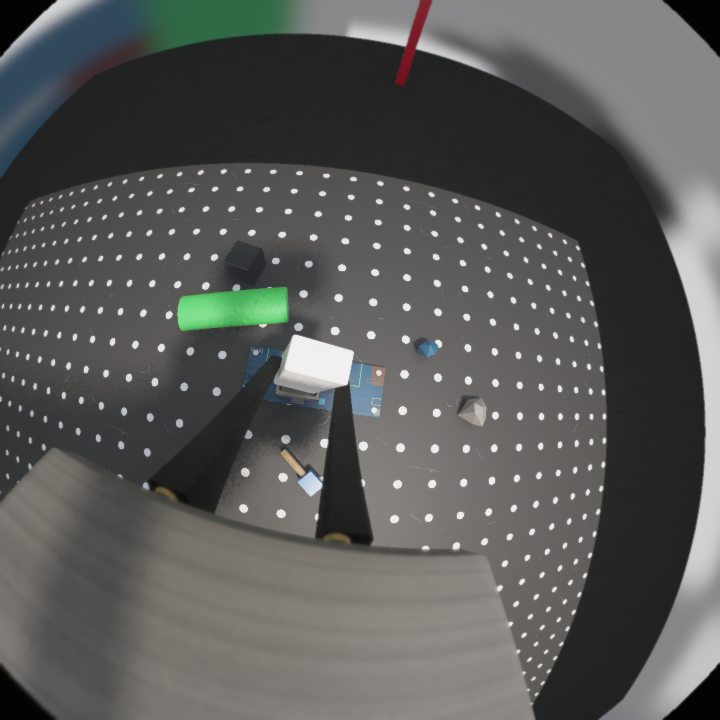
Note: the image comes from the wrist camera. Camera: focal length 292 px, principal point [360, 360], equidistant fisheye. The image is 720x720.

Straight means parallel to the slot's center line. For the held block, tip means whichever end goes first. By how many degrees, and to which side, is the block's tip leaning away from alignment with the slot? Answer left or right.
12 degrees, left
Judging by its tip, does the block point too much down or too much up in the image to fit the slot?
up
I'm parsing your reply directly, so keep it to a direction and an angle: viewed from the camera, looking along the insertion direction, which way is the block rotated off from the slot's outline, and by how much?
clockwise 3°
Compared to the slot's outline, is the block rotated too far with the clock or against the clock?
with
